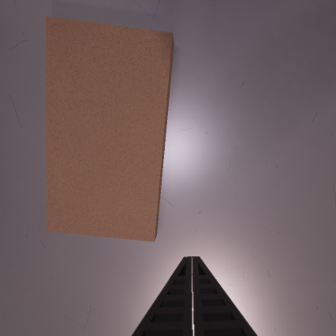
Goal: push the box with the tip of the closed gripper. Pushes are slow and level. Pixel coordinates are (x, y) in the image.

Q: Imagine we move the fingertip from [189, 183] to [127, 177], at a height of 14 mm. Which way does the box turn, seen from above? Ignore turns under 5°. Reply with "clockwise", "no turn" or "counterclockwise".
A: clockwise
